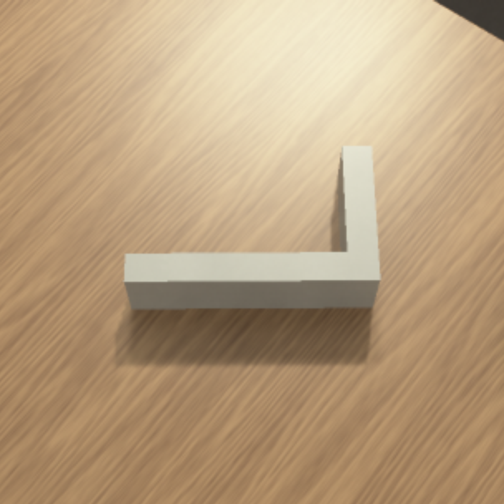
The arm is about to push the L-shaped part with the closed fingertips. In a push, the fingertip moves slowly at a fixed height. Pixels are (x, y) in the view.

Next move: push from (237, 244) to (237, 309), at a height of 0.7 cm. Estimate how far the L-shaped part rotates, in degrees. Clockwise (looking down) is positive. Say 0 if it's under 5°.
-22
